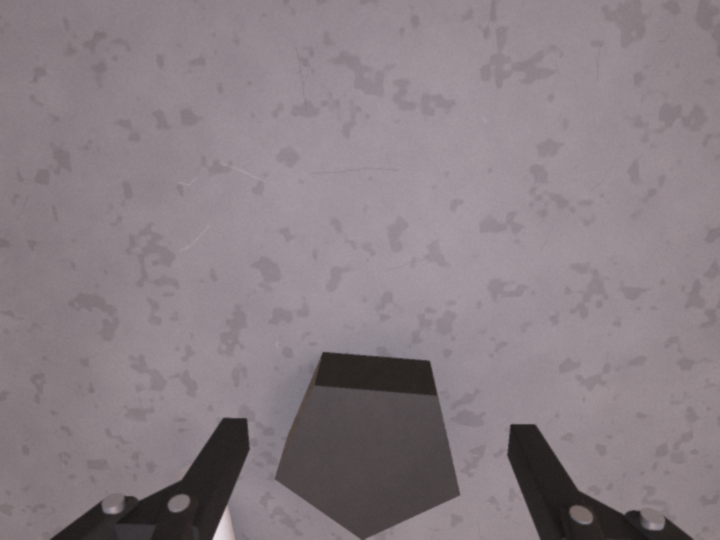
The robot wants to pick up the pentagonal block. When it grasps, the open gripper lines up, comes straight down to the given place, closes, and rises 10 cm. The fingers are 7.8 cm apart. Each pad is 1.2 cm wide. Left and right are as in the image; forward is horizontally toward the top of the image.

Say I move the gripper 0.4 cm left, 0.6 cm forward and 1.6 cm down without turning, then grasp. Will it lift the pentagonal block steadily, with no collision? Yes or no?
Yes

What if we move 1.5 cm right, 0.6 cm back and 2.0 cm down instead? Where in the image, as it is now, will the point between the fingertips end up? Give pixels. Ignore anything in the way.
(422, 417)

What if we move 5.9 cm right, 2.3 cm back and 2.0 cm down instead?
(544, 460)

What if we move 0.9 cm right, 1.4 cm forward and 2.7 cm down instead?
(403, 354)

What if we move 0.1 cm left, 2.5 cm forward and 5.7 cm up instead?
(373, 527)

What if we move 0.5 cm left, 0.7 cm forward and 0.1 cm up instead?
(359, 418)

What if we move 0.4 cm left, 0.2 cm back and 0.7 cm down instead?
(365, 427)
